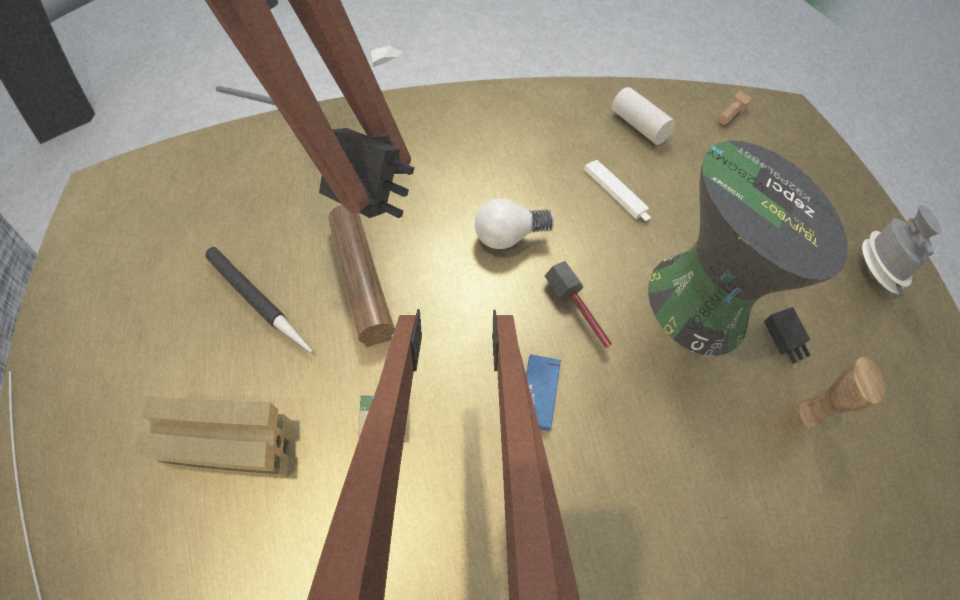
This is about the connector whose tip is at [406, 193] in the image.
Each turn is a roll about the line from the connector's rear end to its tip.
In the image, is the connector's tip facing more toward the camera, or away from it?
Toward
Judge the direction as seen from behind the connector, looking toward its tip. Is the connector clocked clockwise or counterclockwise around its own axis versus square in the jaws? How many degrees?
Counterclockwise, 30.2°
